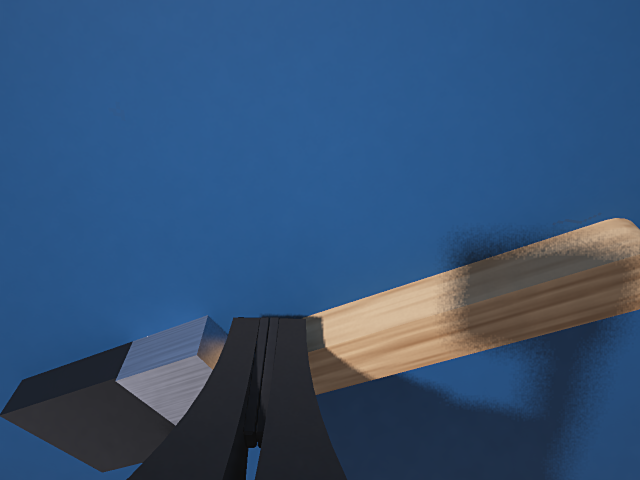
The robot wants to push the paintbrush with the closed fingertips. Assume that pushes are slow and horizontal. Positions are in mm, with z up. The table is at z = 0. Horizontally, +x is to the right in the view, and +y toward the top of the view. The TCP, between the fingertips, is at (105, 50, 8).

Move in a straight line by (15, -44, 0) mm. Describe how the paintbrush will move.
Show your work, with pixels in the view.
The push goes from (270, 324) to (329, 417).
In the view, it goes mostly down.
The center of mass is at (248, 375). Projected to the push's height, it's at (247, 380).
The push's line passes right of the center of mass.
Pushing down, right of the center of mass, turns it clockwise.
Answer: It slides, and turns clockwise by about 30° (seen from above).

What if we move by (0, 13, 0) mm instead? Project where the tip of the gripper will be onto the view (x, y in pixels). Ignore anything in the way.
(266, 287)

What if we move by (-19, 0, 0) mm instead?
(195, 324)

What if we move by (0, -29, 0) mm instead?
(277, 390)

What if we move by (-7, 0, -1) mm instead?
(243, 321)

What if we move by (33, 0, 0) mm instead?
(402, 324)
